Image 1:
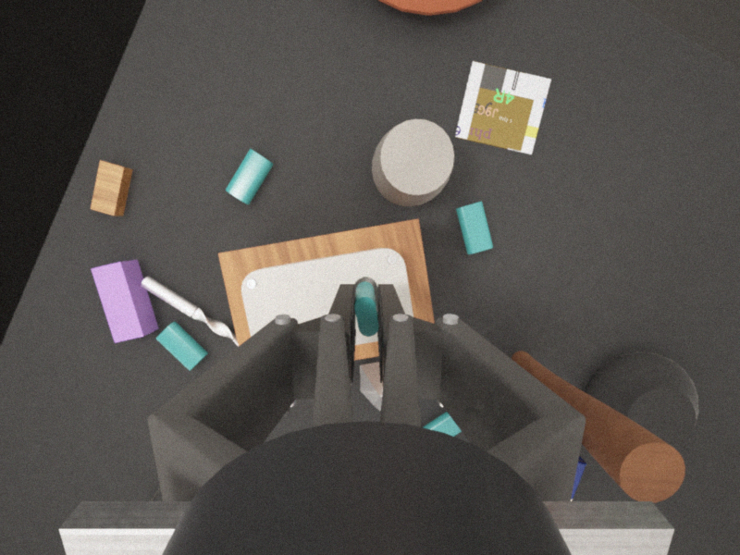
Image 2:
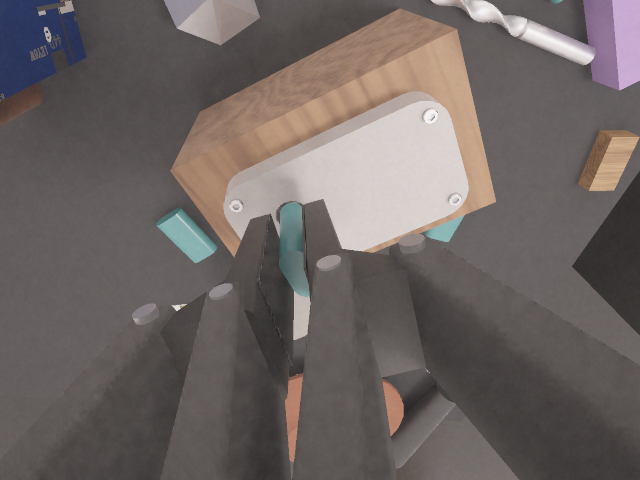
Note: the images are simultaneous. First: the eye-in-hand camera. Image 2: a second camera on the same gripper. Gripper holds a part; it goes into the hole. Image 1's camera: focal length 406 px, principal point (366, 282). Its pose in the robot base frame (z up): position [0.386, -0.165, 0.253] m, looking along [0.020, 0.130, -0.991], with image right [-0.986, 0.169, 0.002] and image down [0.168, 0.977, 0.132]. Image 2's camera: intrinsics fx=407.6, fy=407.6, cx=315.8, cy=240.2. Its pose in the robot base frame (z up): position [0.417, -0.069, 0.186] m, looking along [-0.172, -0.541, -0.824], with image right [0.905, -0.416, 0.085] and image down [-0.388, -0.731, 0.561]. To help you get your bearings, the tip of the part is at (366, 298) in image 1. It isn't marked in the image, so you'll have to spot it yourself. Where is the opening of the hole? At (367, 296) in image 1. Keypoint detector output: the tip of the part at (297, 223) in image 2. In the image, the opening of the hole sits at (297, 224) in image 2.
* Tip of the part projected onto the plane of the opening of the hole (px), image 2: (297, 222)
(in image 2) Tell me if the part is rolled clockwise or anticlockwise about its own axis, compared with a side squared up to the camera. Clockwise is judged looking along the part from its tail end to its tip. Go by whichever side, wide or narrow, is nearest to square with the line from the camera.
Anticlockwise
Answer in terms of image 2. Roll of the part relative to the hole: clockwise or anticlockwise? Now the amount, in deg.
0 degrees
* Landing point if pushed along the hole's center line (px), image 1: (366, 298)
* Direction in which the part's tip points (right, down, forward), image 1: [0.00, -0.20, 0.98]
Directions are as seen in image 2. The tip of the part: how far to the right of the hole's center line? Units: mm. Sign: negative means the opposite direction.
0.2
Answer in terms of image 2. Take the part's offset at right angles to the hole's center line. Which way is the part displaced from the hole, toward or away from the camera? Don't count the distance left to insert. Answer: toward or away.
toward
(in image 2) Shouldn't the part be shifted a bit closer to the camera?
No
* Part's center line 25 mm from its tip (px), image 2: (300, 266)
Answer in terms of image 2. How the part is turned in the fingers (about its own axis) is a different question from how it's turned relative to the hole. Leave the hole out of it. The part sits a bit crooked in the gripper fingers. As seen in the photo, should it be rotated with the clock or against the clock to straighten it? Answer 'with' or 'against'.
with
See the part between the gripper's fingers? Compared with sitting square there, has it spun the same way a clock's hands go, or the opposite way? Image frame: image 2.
It has spun the opposite way to a clock's hands, by 10°.
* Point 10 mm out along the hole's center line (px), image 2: (298, 242)
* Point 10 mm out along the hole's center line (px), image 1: (367, 300)
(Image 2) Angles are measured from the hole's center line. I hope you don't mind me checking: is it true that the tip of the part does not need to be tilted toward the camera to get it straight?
No
